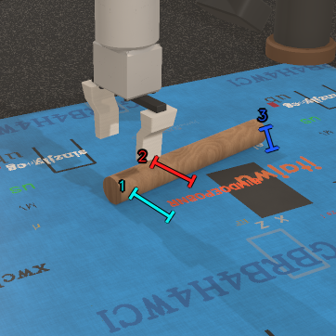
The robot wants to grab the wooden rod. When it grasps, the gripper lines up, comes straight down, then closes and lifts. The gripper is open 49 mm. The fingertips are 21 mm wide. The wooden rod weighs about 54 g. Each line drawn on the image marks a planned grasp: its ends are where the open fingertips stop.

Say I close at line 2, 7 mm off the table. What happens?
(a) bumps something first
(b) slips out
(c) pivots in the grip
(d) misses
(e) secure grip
e
